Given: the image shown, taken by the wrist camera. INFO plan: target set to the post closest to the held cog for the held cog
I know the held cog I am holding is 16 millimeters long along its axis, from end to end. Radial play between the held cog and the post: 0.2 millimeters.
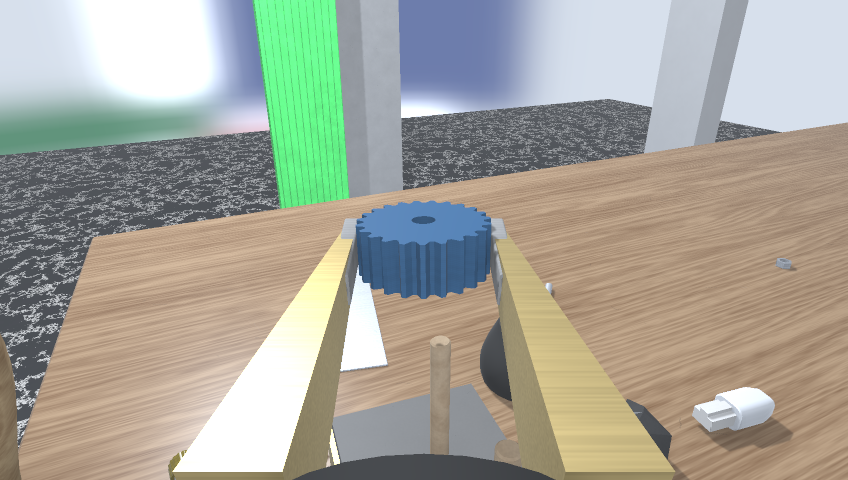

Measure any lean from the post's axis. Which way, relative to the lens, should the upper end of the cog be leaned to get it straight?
Toward the lens
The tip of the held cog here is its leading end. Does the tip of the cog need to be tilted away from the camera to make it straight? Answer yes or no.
yes
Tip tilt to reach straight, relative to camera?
3° away from the camera.
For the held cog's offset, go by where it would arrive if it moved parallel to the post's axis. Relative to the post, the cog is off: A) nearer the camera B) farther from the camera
B
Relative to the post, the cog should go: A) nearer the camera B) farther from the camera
A
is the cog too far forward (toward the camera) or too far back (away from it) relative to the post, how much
too far back, 2 mm
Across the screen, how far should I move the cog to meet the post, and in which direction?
5 mm to the right
